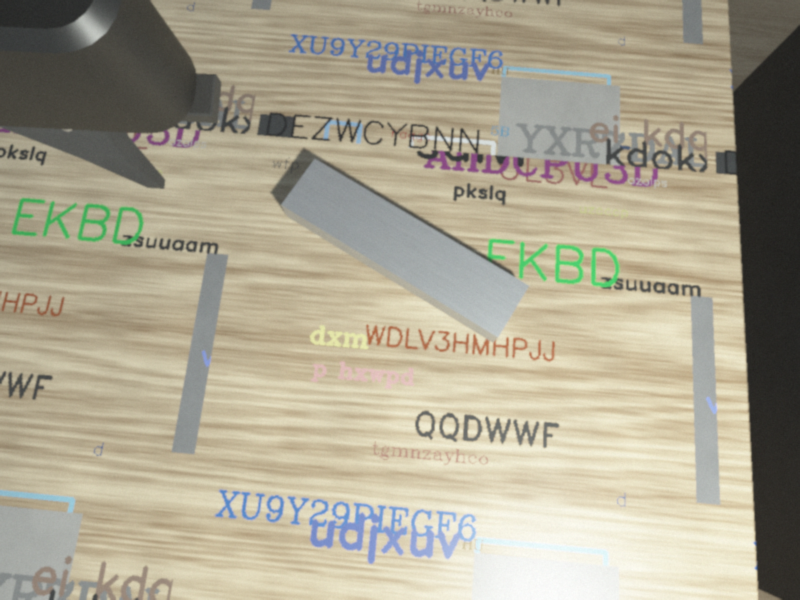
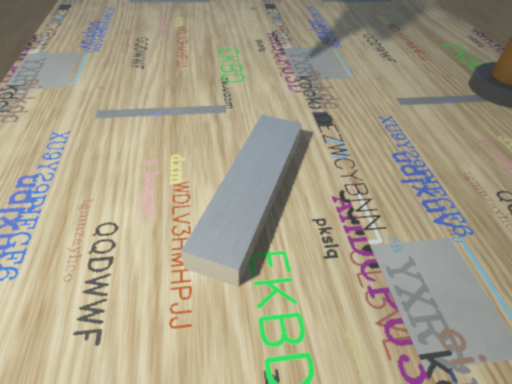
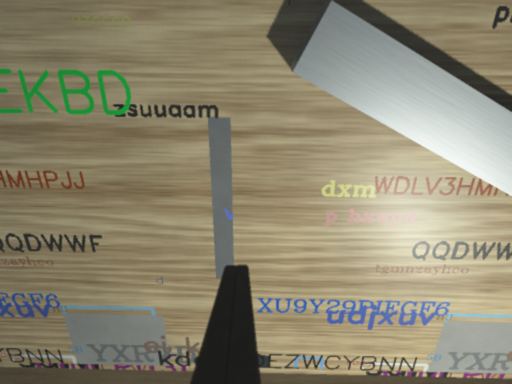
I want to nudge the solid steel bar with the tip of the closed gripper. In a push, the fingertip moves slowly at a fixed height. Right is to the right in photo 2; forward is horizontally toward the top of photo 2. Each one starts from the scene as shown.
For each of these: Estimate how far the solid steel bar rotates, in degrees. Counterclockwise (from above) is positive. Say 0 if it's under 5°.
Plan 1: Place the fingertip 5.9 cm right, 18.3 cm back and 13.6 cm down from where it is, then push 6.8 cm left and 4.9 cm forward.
-35
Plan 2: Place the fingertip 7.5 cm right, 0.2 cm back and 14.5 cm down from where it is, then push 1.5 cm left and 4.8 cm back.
0
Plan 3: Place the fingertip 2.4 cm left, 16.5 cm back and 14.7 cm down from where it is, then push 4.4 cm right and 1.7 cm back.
13
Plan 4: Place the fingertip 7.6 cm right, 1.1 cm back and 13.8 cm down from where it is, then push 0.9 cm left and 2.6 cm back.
0
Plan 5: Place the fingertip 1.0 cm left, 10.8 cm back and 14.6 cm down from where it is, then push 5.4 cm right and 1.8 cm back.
18
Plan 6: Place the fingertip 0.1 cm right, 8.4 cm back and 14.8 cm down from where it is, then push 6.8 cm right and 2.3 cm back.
-27
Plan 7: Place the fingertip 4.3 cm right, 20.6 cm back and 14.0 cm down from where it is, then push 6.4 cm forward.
-10
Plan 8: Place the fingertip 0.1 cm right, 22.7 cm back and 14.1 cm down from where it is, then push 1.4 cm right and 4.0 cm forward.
0
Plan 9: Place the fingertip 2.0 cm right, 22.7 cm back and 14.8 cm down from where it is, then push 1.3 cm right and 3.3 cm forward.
0
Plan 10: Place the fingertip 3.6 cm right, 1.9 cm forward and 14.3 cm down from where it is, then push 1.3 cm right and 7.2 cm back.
-8
